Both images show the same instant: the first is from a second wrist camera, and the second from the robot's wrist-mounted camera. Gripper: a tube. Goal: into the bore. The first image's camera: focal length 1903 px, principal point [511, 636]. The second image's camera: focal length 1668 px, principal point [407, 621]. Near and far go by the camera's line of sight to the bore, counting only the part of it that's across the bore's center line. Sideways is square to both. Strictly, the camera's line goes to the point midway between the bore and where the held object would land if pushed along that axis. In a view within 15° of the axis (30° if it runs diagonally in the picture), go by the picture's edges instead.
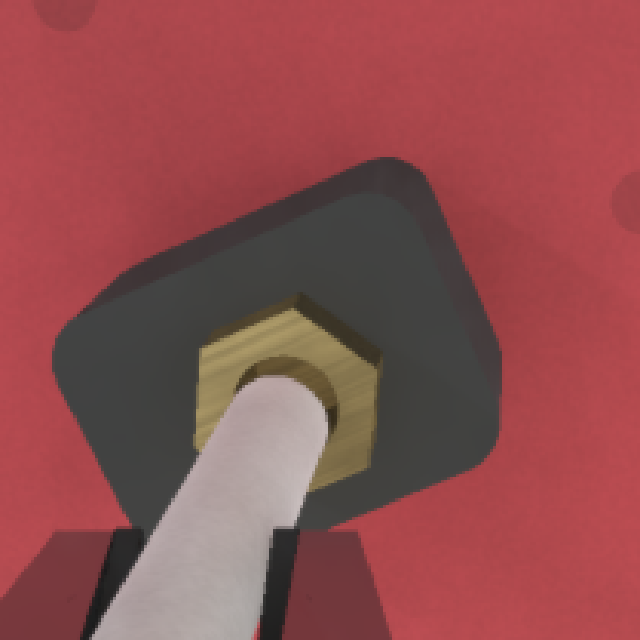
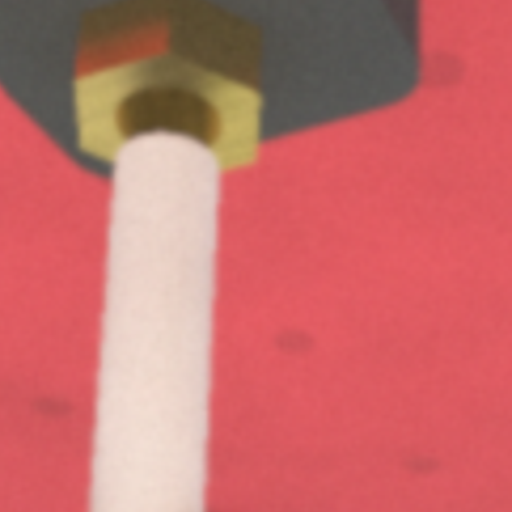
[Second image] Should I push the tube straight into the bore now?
Yes. It's lined up and straight, so slide it straight in.
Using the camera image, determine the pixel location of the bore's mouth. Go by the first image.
[285, 408]
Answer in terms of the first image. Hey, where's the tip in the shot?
[276, 426]
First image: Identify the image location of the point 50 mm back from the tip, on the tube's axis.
[187, 612]
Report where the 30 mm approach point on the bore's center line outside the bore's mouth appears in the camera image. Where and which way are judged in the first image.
[242, 500]
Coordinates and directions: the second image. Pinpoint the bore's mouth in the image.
[168, 122]
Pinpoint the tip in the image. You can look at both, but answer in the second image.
[167, 166]
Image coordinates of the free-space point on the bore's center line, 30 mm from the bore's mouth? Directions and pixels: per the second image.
[151, 403]
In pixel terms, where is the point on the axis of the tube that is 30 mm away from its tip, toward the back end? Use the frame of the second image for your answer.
[150, 456]
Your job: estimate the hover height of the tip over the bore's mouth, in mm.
5.3 mm
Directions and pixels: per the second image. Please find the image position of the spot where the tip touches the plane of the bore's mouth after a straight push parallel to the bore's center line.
[170, 120]
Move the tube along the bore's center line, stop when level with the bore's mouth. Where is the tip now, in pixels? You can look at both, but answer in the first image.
[283, 412]
